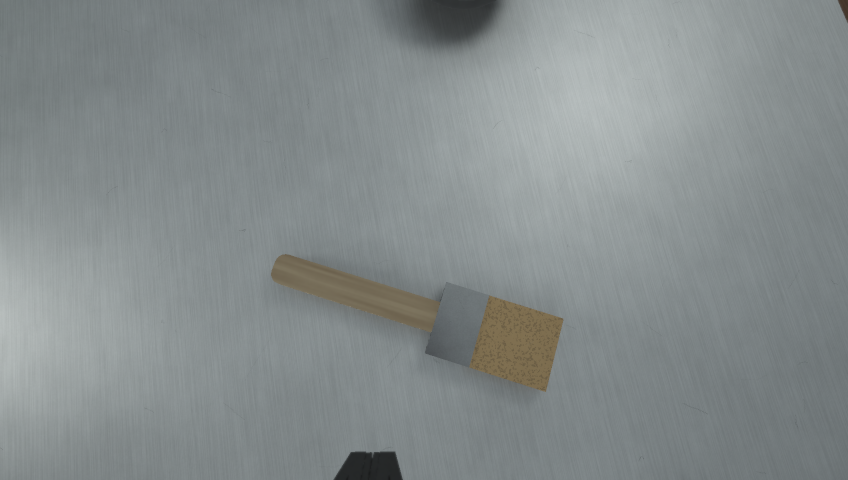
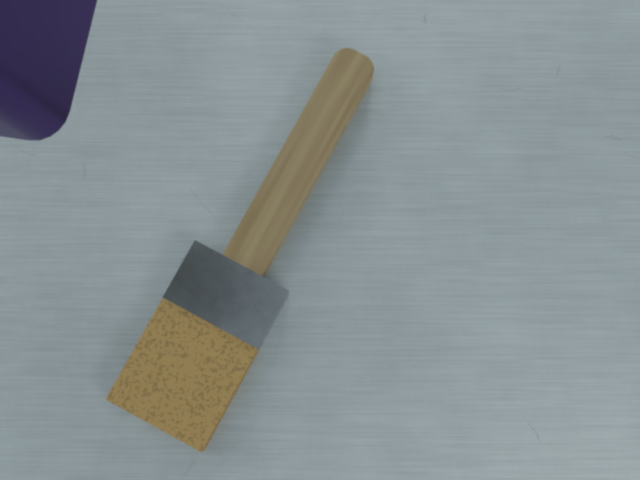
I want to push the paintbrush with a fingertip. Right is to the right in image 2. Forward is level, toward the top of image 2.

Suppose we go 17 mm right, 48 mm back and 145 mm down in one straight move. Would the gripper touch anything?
No
